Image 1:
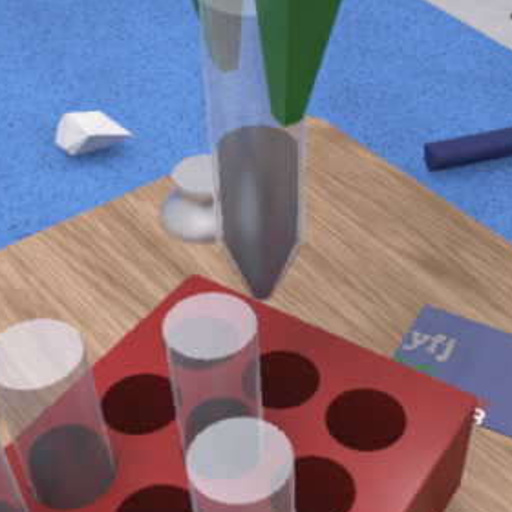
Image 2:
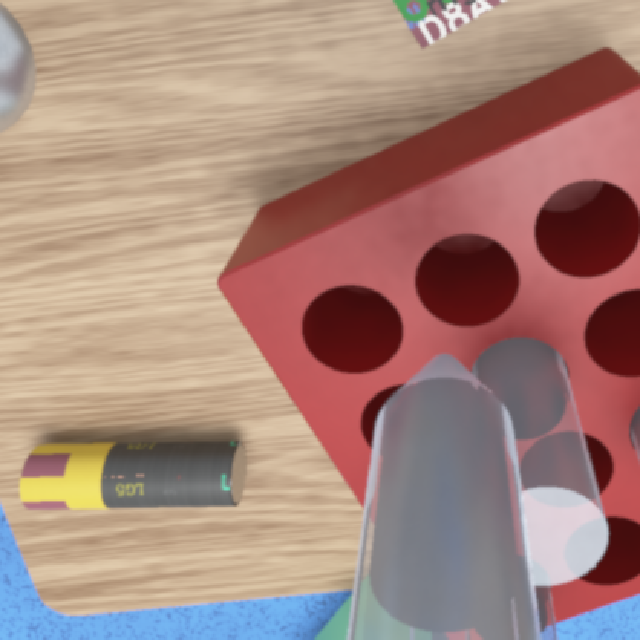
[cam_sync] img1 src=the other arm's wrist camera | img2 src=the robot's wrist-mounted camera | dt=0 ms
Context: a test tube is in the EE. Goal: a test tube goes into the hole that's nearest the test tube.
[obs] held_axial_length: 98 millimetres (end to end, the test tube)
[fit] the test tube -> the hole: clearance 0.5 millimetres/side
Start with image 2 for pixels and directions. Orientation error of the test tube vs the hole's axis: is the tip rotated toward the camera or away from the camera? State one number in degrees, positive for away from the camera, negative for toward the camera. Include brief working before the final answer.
If it were straight, the test tube would be seen about 34° from end-on
It's seen about 33° from end-on
Its back end leans 34 - 33 = 1° toward the camera, so its tip points away from the camera
Answer: 1
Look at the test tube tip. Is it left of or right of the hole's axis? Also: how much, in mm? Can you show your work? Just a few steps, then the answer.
Tip at (444, 366), hole at (467, 281)
Gap along the axis ≈ 34.9 mm
Pushed straight in, it lands at (443, 288)
Its miss has a component of 23.6 px left
Scale that way ≈ 3.89 px/mm
Offset = 23.6 / 3.89 = 6.1 mm
Answer: left, 6.1 mm
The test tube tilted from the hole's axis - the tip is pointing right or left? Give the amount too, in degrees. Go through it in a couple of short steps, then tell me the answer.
Tip at (444, 366)
50 mm back along its center line: (444, 550)
If it were straight, that would be at (444, 555)
The difference has a component of 0.3 px left
At about 6.55 px/mm, that's 0.3 / 6.55 = 0.0 mm
Its back end leans asin(0.0 / 50) = 0° that way
Answer: 0°
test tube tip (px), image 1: (262, 296)
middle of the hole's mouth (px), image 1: (280, 379)
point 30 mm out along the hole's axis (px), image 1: (278, 315)
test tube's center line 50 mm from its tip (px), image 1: (258, 162)
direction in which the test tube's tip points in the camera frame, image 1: [-0.03, 0.70, 0.71]
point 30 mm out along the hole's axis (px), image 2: (471, 345)
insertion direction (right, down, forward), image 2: [0.00, -0.35, 0.94]
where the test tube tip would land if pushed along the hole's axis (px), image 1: (266, 370)
